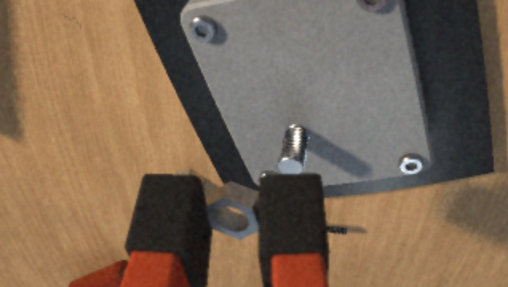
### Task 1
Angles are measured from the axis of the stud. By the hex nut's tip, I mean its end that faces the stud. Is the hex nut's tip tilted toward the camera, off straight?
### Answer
No.

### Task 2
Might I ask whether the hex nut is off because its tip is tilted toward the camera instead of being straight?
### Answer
No

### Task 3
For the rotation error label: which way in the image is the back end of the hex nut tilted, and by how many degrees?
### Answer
Left, 5°

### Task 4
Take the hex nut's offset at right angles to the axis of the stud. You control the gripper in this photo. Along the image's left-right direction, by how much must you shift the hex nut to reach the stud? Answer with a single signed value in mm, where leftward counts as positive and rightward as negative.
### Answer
-8.2 mm

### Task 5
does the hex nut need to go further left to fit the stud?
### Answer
no

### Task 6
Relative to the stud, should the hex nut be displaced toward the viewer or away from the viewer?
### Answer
Away from the viewer

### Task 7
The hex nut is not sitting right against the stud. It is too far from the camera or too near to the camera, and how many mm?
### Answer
Too near to the camera, by 3.2 mm.

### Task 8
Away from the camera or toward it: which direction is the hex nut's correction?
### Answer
Away from the camera.
